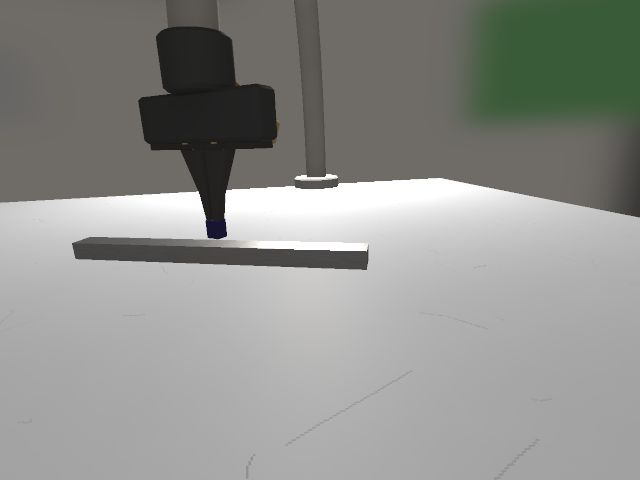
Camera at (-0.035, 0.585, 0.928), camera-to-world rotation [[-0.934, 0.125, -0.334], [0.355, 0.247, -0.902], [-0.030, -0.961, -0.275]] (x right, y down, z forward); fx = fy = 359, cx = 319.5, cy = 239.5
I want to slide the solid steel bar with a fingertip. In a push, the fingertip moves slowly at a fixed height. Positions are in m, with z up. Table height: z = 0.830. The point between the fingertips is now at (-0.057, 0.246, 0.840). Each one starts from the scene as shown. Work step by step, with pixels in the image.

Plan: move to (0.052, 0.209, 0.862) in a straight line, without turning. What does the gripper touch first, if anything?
Path of the gripper's tip: (217, 237) to (88, 220)
Height above the table: 0.010 m to 0.032 m
Nothing is in the way.
Answer: Nothing

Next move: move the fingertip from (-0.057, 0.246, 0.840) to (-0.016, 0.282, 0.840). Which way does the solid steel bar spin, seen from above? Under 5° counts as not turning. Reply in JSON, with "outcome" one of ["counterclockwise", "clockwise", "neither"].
Center of mass: (214, 251)
Path: (217, 237) to (168, 254)
Looking along the push, its line passes 0.023 m right of the center of mass.
Pushing on the right turns it counterclockwise.
Answer: {"outcome": "counterclockwise"}

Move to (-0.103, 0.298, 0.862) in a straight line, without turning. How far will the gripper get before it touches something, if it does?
Path of the gripper's tip: (217, 237) to (276, 220)
Height above the table: 0.010 m to 0.032 m
Nothing is in the way.
Answer: All the way

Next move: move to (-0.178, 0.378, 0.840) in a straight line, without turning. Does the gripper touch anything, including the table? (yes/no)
Path of the gripper's tip: (217, 237) to (407, 260)
Height above the table: 0.010 m to 0.010 m
After 0.057 m, a finger hits the solid steel bar at (268, 241).
Answer: yes

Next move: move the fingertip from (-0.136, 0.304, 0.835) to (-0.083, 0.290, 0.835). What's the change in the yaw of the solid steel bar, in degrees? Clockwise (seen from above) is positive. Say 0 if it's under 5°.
Center of mass: (214, 251)
Path: (317, 248) to (254, 252)
The line of the push goes through the center of mass.
That leaves almost no lever to turn it.
Answer: 0

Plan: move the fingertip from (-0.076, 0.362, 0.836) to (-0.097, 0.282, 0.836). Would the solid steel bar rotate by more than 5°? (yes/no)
Center of mass: (214, 251)
Path: (264, 282) to (268, 246)
Looking along the push, its line passes 0.045 m right of the center of mass.
Pushing on the right turns it counterclockwise.
Answer: yes
